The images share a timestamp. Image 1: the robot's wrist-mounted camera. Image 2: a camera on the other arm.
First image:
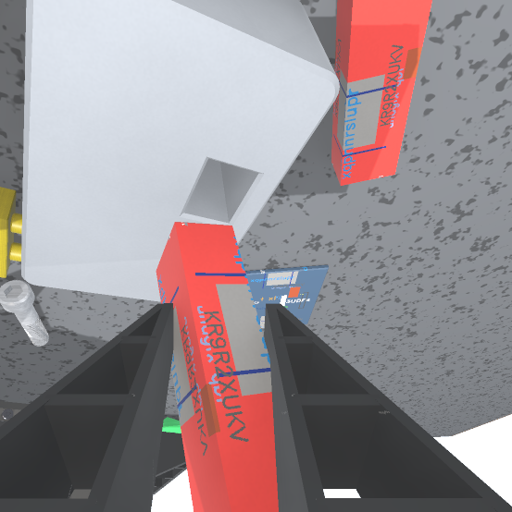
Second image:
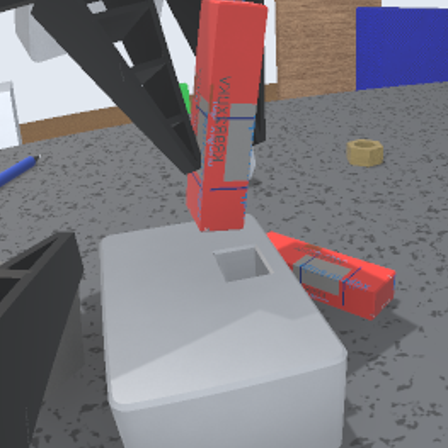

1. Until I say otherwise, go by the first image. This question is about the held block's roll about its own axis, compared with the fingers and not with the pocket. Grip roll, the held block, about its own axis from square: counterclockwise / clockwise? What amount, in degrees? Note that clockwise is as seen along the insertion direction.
21 deg clockwise

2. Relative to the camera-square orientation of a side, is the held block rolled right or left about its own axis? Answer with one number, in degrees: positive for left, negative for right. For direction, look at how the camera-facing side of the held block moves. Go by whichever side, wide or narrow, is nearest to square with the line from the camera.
-23

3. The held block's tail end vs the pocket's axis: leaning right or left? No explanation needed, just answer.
right

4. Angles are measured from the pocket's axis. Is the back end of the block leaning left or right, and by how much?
Right, 6°

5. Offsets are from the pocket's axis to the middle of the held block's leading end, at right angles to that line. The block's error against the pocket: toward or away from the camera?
Toward

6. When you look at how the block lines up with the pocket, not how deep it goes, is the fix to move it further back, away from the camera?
Yes

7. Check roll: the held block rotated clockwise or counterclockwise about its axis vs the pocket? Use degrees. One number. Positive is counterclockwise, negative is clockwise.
3

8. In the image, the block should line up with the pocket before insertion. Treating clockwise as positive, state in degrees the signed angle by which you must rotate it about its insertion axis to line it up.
+3°

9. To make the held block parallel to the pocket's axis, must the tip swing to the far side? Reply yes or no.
yes

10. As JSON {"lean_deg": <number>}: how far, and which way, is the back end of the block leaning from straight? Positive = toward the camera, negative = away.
{"lean_deg": -6}
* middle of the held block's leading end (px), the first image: (191, 246)
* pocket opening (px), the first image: (219, 196)
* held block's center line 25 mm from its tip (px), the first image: (210, 335)
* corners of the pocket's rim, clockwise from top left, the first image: (208, 160), (259, 175), (229, 225), (183, 215)
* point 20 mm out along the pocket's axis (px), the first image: (226, 249)
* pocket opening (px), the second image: (241, 261)
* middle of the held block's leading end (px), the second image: (213, 218)
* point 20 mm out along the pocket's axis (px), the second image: (238, 211)
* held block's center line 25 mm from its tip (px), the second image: (219, 147)
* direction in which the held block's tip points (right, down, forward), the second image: [-0.13, 0.90, 0.41]
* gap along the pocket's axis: 20 mm
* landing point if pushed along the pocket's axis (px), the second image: (218, 268)
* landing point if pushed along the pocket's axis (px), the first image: (188, 193)
